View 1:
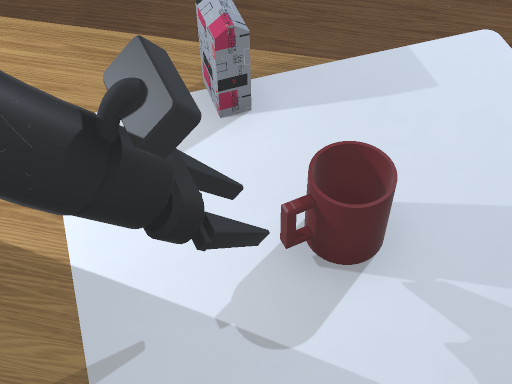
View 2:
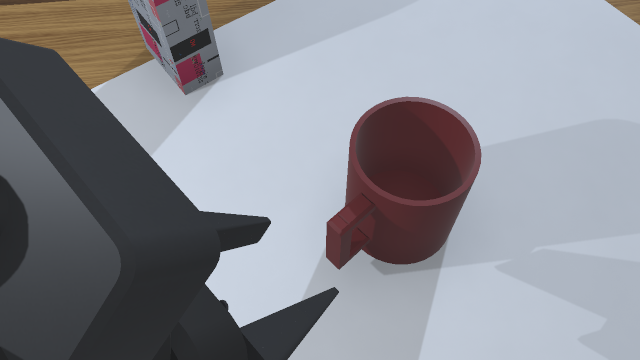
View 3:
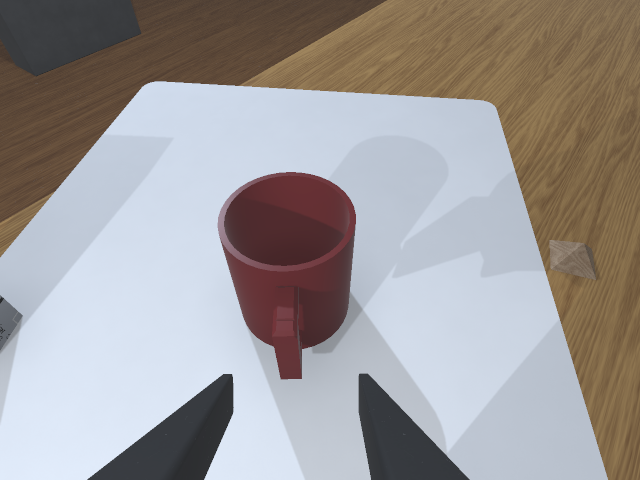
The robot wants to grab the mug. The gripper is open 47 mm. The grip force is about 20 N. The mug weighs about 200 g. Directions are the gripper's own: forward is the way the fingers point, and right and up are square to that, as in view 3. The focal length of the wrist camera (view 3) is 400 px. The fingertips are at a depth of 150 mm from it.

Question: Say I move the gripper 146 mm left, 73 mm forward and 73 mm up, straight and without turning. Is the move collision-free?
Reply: Yes.

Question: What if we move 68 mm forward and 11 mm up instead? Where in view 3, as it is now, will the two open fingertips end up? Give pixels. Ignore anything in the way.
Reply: (260, 317) and (347, 317)

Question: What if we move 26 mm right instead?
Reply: (303, 392) and (429, 392)

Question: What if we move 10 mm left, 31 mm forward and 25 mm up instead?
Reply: (224, 307) and (329, 306)

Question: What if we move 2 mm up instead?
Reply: (233, 388) and (358, 387)
